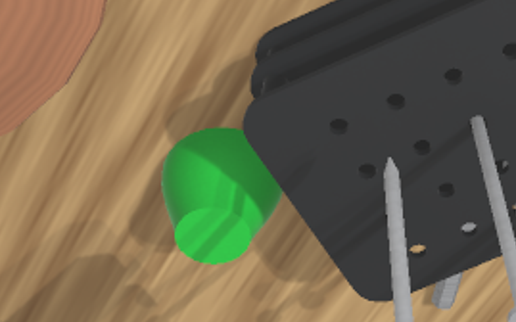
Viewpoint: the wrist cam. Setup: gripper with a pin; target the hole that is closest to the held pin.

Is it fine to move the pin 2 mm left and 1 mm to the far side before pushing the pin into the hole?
No. That move goes the wrong way. Tilt the pin's back end 11.1 deg to the near side, pivoting on its tip. Move the pin 2 mm right and 1 mm to the far side. Then slide it straight in.
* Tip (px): [389, 157]
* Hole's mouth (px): [395, 102]
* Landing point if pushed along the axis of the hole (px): [385, 100]
